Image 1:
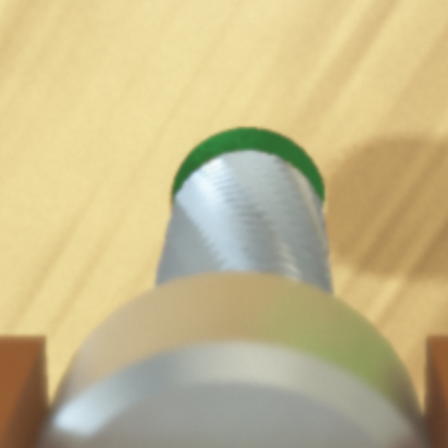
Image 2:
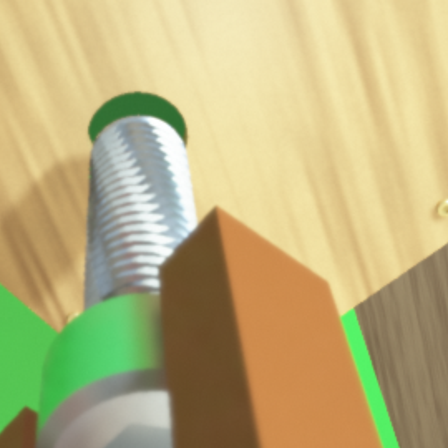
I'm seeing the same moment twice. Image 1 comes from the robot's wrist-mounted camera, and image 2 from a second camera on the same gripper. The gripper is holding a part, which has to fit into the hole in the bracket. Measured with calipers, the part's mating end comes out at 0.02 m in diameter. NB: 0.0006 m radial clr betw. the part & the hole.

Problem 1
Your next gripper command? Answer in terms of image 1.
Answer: It's lined up and straight, so push it straight in.
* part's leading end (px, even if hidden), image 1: (247, 223)
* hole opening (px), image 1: (248, 204)
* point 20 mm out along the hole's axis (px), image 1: (246, 245)
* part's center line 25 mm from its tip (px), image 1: (244, 283)
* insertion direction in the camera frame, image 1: [0.00, -0.32, 0.95]
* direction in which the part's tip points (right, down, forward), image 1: [0.00, -0.33, 0.94]
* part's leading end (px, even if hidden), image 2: (137, 157)
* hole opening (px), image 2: (137, 137)
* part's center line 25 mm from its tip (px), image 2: (141, 222)
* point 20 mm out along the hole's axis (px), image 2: (140, 185)
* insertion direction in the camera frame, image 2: [-0.01, -0.47, 0.88]
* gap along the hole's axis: 9.0 mm
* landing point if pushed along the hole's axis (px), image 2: (136, 137)
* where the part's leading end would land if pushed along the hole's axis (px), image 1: (248, 205)

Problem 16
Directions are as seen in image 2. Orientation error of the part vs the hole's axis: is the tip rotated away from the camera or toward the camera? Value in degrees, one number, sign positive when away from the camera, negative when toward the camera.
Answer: 0
